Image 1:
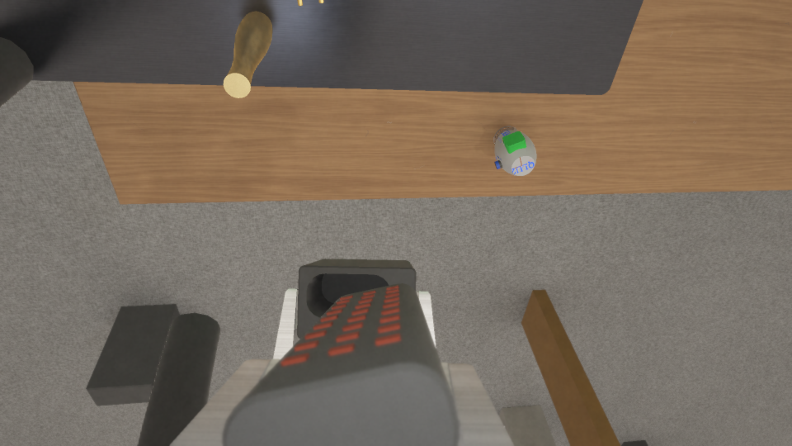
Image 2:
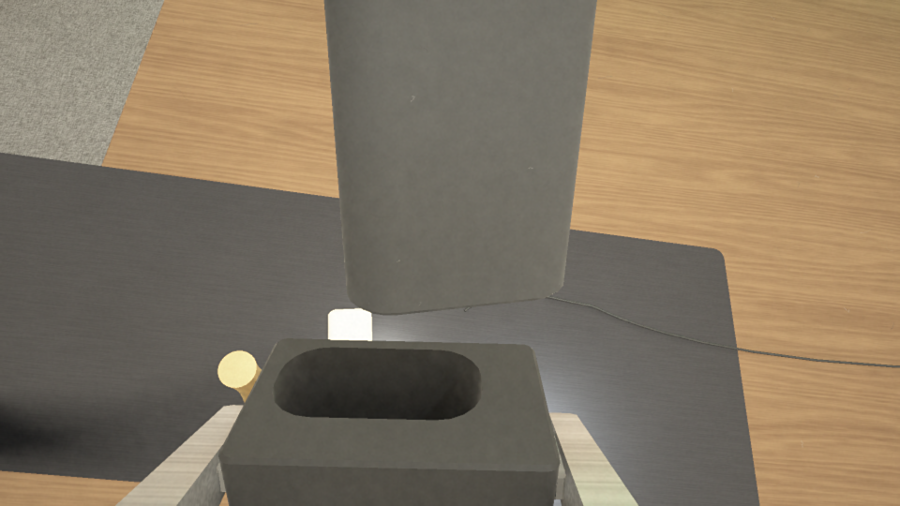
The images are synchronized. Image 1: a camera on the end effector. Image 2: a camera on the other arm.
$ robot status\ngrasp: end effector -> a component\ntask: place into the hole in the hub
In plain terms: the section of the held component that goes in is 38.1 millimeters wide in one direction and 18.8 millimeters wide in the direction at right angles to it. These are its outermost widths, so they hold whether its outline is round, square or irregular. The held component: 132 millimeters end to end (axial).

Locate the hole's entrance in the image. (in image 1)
(348, 296)
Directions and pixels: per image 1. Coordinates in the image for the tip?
(376, 309)
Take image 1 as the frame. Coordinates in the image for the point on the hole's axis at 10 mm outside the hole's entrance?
(346, 299)
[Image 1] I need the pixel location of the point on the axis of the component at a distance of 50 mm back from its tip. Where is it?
(369, 333)
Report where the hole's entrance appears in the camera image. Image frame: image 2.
(379, 380)
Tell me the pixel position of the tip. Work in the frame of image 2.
(455, 283)
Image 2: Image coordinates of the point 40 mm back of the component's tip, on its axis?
(460, 42)
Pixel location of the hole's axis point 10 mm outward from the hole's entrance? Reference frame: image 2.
(378, 338)
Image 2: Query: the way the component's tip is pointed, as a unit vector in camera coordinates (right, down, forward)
[-0.01, 0.90, 0.43]
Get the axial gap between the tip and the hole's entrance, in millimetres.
24.0 mm
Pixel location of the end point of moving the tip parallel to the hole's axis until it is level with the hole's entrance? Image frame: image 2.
(451, 390)
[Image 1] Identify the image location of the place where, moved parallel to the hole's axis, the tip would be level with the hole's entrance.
(378, 302)
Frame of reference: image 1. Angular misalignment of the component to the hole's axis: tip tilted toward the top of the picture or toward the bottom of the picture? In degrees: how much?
0°
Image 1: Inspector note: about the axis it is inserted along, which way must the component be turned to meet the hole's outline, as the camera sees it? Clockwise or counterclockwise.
clockwise
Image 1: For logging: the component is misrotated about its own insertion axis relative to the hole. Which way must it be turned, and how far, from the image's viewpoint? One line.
clockwise 13 degrees
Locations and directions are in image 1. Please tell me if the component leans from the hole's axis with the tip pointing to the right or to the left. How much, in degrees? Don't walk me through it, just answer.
right, 1°
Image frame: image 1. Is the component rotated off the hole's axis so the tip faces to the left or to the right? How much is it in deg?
right, 1°
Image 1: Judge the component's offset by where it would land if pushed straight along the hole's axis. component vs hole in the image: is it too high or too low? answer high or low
low
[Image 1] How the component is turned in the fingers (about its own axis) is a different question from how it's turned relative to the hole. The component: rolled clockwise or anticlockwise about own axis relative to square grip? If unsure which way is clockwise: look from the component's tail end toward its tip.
anticlockwise
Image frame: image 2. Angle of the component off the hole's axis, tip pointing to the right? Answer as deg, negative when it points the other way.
1
